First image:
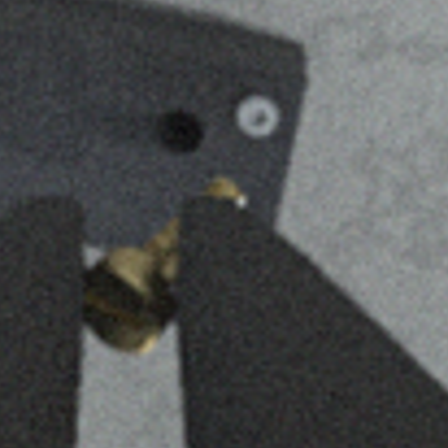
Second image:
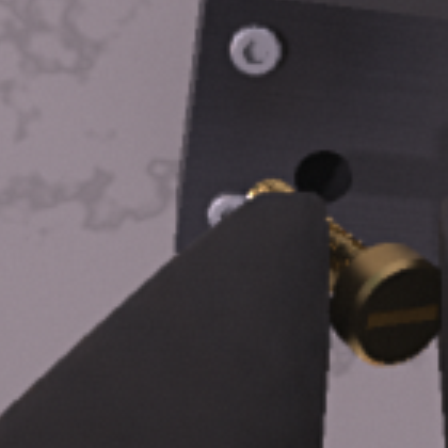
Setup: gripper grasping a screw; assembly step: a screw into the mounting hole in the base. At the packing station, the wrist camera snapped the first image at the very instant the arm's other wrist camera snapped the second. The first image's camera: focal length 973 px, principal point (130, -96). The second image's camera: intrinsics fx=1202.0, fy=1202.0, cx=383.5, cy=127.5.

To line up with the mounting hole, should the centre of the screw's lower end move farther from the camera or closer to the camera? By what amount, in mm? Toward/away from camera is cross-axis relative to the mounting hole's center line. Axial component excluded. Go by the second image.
Farther, 3.9 mm

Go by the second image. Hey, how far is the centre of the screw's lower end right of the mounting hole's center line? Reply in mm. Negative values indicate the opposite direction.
-6.0

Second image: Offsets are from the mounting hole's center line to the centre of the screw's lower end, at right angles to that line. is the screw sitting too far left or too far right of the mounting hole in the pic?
too far left

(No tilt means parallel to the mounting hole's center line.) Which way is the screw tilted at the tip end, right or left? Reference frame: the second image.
Left

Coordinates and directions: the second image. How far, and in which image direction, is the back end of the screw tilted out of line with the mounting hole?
22° to the right
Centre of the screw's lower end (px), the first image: (225, 199)
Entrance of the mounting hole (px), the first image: (180, 132)
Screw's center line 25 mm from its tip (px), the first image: (116, 310)
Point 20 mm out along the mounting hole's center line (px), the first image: (162, 205)
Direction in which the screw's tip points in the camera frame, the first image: [0.50, -0.17, 0.85]
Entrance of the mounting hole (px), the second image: (323, 177)
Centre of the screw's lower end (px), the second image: (267, 202)
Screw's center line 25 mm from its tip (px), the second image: (401, 314)
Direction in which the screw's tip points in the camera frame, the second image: [-0.50, -0.31, 0.81]
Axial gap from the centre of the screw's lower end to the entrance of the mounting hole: 11.5 mm
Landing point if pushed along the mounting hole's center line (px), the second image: (261, 154)
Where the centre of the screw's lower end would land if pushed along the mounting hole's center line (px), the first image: (229, 157)
